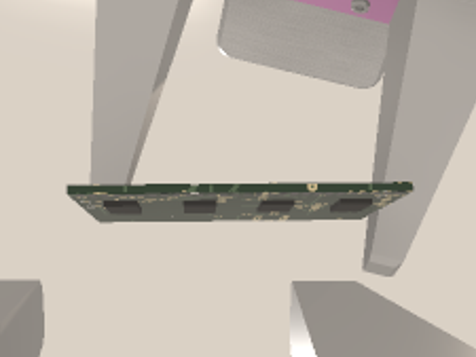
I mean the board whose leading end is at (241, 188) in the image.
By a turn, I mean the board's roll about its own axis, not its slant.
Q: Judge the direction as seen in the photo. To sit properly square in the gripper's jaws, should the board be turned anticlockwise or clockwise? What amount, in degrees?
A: Clockwise, 14°
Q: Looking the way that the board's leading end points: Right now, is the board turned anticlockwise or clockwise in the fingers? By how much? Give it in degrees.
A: Clockwise, 14°
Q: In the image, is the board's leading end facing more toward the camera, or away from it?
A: Toward
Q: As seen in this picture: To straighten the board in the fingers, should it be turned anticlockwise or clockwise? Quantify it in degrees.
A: Clockwise, 14°
